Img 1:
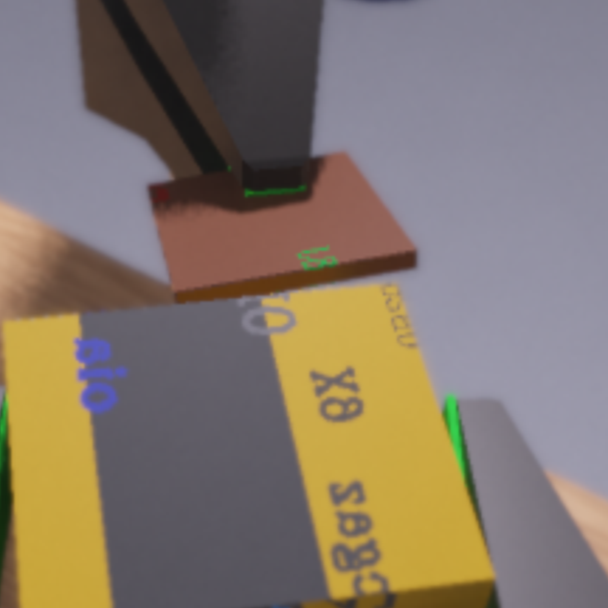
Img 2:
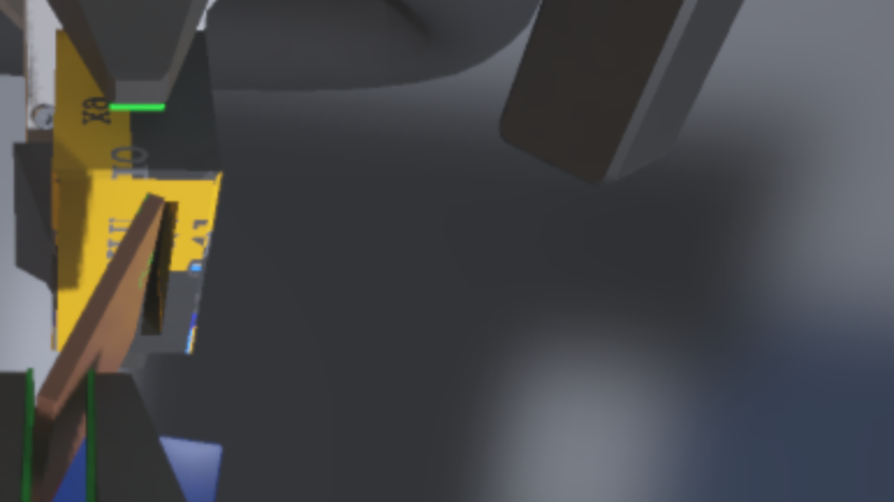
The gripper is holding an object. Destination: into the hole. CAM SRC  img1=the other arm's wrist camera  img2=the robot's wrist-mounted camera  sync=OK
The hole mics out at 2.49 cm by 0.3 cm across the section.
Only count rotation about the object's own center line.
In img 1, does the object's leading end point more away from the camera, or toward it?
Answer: toward
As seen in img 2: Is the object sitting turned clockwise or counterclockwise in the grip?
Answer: clockwise
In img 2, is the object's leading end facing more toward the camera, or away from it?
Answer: away
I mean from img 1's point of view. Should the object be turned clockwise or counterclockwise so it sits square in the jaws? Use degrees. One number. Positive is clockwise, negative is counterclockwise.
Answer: 4.8
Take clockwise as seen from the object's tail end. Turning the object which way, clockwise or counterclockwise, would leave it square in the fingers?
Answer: counterclockwise
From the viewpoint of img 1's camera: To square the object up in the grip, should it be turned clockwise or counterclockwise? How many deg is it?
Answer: clockwise, 4.8°
